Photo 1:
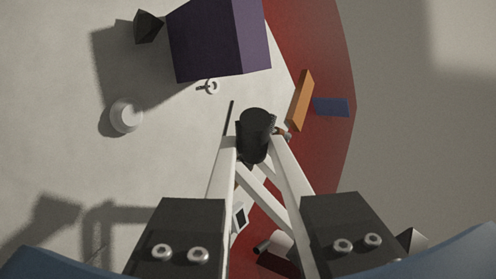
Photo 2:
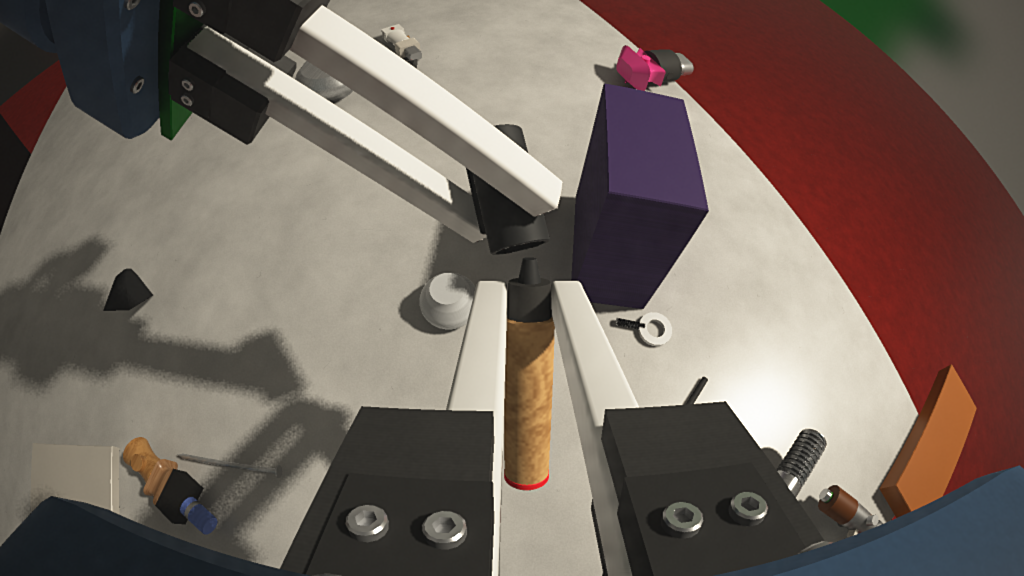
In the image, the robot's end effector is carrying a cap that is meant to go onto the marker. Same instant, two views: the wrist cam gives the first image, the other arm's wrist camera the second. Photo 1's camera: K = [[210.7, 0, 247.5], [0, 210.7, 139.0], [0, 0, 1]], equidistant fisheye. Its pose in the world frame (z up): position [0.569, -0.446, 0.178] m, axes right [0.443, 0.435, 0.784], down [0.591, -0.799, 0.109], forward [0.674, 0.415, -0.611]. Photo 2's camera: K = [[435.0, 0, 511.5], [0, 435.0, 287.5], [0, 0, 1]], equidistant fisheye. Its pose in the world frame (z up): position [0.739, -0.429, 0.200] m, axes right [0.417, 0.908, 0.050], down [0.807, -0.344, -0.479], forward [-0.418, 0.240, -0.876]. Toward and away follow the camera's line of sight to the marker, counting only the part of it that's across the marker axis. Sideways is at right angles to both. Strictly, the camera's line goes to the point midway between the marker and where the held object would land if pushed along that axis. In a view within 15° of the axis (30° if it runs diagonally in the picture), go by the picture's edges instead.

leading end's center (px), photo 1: [253, 153]
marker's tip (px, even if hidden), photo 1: [252, 152]
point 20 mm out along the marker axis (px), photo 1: [263, 136]
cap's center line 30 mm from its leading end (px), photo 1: [255, 125]
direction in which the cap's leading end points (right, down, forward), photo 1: [-0.01, 0.59, 0.81]
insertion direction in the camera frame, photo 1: [-0.35, 0.55, 0.76]
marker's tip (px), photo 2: [529, 258]
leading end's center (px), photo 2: [520, 247]
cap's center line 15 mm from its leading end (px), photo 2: [509, 200]
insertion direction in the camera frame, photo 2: [0.00, 0.97, 0.24]
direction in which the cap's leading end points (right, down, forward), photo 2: [0.23, 0.97, -0.03]
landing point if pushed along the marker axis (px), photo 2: [520, 259]
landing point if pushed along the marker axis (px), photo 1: [251, 155]

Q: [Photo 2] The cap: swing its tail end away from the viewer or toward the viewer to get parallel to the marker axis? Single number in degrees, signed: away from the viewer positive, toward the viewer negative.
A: -15

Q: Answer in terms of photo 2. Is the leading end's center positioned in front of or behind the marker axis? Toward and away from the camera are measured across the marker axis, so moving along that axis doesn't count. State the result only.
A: in front

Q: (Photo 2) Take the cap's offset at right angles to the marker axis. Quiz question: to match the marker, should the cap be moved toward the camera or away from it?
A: Away from it

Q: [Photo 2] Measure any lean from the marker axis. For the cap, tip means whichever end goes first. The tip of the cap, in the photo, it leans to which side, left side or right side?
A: right

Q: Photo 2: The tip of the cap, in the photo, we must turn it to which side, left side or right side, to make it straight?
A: left
